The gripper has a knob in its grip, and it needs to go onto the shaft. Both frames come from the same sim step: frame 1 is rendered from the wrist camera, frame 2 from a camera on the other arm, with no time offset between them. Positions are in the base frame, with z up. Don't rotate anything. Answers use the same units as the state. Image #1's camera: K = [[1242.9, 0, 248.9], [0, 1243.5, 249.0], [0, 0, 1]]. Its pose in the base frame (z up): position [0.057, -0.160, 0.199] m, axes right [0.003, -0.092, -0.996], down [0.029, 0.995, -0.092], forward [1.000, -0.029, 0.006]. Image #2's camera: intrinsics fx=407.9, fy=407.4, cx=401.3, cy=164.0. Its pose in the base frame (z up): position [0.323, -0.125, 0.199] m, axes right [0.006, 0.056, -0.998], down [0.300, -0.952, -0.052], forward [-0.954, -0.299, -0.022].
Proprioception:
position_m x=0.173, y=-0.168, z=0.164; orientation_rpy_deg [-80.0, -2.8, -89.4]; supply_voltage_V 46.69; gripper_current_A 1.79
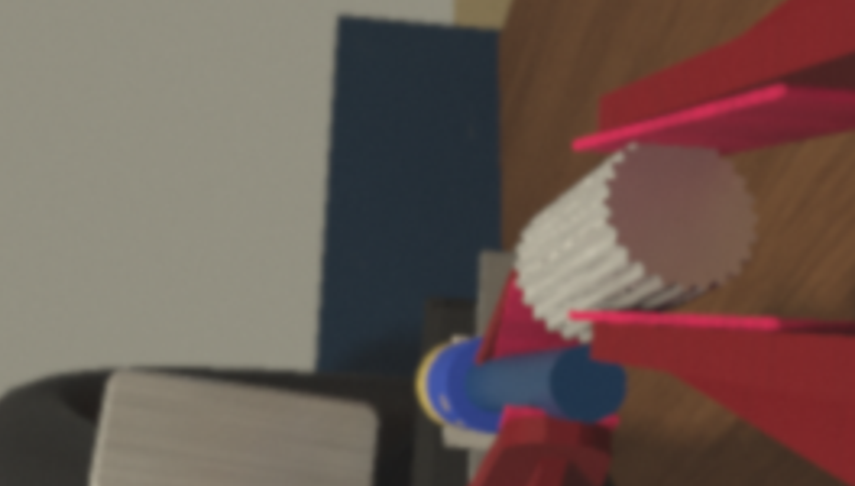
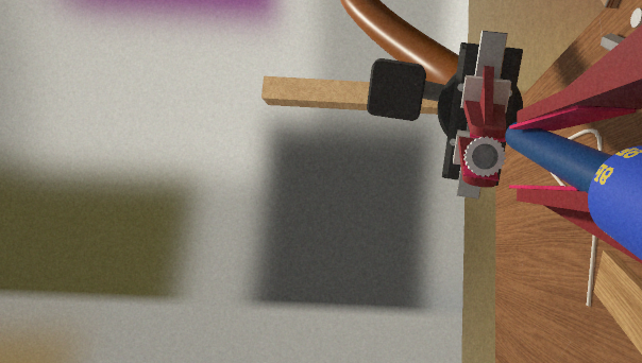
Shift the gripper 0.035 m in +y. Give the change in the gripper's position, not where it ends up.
x=0.000, y=0.035, z=0.000
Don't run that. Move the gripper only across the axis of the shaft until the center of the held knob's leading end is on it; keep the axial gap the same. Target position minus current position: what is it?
x=-0.001, y=0.011, z=-0.006
